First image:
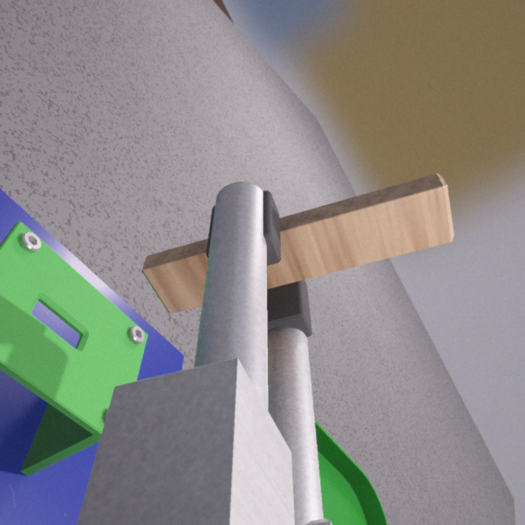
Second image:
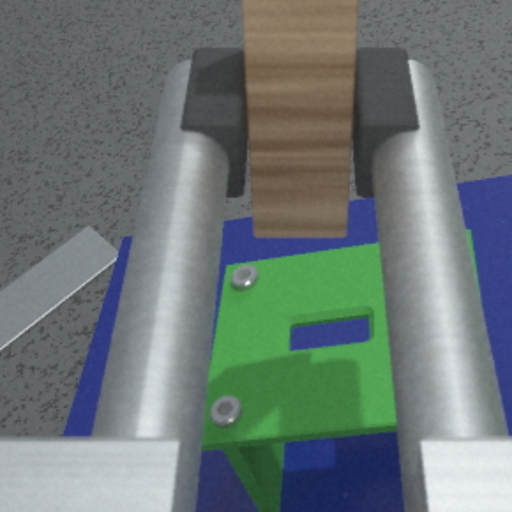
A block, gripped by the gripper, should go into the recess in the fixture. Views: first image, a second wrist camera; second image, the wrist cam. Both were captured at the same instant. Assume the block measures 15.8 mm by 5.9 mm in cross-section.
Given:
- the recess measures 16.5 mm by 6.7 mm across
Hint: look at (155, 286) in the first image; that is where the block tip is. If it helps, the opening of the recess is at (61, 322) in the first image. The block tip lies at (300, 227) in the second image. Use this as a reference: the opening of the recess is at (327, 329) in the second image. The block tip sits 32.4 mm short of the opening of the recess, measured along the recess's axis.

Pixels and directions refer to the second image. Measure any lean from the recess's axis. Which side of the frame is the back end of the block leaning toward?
Right

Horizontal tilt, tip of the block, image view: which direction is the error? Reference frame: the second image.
Left

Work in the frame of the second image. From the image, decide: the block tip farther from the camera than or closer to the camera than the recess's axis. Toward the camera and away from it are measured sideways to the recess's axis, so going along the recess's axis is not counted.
closer

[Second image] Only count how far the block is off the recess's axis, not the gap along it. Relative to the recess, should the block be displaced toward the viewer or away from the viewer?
Away from the viewer

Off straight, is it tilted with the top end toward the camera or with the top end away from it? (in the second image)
Top toward

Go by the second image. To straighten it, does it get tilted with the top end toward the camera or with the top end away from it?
Top away

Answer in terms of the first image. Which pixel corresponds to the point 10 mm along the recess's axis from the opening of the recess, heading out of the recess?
(86, 306)

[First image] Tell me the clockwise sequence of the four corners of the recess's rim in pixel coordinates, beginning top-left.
(42, 295), (86, 331), (79, 348), (33, 311)

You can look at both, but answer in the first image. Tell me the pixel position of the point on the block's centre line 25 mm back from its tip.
(248, 261)

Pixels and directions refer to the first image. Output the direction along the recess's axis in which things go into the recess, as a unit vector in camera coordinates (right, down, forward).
[-0.82, 0.47, 0.32]

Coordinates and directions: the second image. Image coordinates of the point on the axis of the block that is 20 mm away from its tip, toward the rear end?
(300, 140)

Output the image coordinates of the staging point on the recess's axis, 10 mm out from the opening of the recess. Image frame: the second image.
(314, 296)

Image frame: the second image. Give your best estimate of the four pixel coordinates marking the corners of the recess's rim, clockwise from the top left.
(288, 320), (367, 310), (368, 337), (286, 348)

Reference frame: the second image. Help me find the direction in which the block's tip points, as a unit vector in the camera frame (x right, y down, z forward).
[0.00, 0.78, 0.63]

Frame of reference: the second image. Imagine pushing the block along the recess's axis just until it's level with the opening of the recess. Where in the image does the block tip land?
(344, 343)

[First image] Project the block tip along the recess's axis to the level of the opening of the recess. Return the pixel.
(66, 339)
